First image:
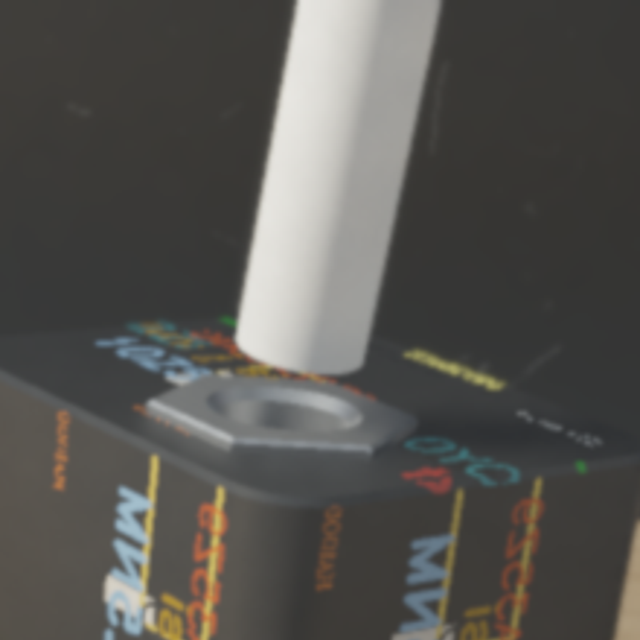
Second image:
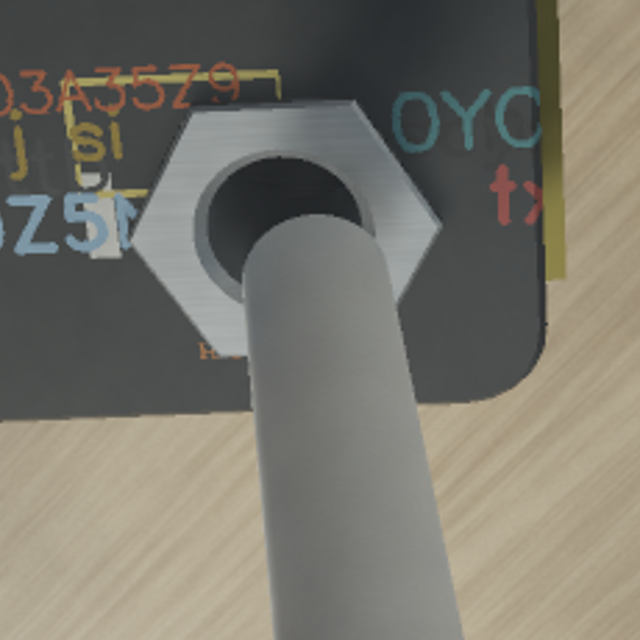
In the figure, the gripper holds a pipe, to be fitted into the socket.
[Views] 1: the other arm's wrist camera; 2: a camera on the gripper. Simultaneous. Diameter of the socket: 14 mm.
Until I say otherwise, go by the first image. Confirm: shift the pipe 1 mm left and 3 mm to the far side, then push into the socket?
Not yet. Tilt the pipe's back end 4° left and 5° to the far side, pivoting on its leading end. Then make that move, and slide it straight in.
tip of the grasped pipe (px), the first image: [299, 349]
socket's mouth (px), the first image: [283, 408]
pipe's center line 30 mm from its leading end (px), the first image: [360, 46]
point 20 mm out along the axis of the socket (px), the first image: [307, 211]
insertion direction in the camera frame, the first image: [-0.09, 0.89, 0.44]
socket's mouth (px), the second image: [284, 234]
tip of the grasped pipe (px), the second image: [315, 282]
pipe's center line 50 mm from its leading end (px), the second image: [361, 592]
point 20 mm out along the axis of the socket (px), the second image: [268, 337]
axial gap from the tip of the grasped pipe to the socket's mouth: 7 mm
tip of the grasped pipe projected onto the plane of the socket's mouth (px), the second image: [320, 247]
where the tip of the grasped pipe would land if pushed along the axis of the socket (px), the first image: [291, 417]

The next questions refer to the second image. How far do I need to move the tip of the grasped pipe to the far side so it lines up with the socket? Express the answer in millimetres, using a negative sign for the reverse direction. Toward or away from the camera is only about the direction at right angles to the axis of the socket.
-1

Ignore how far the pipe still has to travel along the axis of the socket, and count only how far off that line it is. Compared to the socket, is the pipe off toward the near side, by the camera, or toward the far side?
Toward the far side, 1 mm.

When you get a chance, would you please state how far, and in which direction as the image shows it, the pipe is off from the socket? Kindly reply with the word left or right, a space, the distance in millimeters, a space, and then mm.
right 3 mm
